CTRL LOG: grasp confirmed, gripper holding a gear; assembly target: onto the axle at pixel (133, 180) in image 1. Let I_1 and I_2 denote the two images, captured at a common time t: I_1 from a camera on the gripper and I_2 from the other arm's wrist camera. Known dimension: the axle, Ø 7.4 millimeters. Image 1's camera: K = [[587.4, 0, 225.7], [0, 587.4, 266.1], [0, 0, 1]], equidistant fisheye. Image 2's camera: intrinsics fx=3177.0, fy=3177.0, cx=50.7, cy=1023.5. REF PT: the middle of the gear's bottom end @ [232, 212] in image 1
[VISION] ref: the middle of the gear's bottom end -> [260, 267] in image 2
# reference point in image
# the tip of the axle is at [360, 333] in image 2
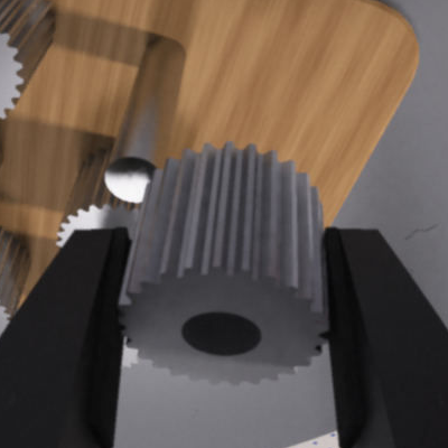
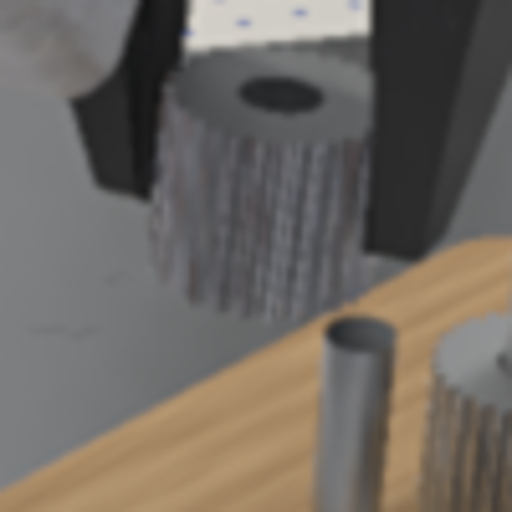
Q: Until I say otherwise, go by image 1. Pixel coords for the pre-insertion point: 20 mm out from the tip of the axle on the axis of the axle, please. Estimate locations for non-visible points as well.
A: [106, 303]

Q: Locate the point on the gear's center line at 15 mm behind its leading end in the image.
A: [223, 310]

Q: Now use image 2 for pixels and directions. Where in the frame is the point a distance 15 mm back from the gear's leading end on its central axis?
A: [277, 126]

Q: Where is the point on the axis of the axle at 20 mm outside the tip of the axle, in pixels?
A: [377, 146]

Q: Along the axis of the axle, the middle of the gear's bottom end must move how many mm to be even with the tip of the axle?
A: 2.5 mm

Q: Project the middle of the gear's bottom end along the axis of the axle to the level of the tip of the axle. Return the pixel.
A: [259, 289]

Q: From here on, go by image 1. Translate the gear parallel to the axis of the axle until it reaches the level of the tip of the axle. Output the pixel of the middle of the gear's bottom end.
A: [232, 199]

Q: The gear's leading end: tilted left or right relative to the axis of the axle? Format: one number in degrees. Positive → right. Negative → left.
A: +2

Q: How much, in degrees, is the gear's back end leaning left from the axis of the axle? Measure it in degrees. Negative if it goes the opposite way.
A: +2

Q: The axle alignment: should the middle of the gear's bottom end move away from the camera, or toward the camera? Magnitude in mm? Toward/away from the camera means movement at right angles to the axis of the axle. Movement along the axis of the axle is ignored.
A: Toward, 1.1 mm

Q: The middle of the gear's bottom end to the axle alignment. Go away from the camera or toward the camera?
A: Toward

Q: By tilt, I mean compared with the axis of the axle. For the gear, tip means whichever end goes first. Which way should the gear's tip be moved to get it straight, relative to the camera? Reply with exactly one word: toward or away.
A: away

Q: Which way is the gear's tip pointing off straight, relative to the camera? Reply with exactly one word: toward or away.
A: toward

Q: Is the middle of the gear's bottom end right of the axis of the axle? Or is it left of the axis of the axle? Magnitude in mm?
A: Right, 12.8 mm

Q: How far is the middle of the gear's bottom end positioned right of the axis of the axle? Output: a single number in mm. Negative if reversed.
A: +12.8

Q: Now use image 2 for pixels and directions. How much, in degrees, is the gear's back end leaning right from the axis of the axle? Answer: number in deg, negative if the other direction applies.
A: +3

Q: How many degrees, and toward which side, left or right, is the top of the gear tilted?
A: 3 degrees, right
